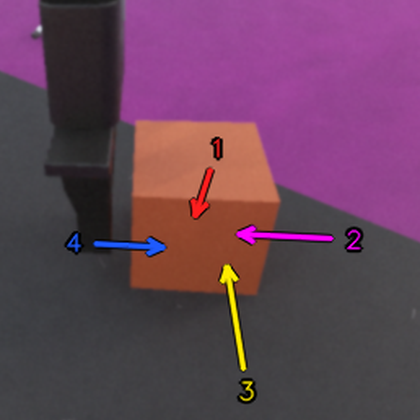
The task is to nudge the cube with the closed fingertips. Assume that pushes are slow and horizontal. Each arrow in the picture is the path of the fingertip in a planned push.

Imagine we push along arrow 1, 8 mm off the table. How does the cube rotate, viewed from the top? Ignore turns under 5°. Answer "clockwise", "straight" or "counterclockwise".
straight

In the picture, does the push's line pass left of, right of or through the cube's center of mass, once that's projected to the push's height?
Through it

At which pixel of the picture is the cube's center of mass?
(193, 204)

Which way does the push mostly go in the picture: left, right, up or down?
down

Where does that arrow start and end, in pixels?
From (210, 170) to (195, 215)
